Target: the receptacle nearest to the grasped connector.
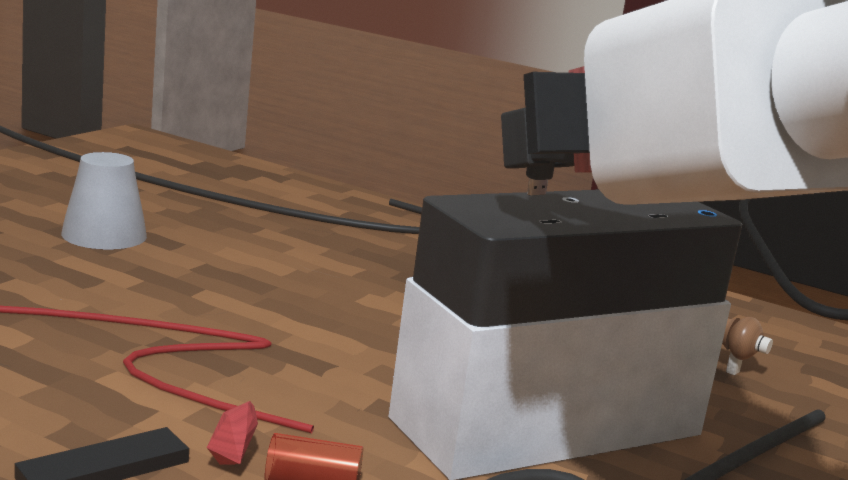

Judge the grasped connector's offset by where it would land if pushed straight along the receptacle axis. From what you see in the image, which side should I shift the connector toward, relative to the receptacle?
The right

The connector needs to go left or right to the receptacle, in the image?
Right

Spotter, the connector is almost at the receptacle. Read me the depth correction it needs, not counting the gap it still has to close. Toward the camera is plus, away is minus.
-4.8 mm

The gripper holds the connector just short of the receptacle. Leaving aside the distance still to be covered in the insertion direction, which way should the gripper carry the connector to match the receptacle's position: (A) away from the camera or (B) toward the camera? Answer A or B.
A
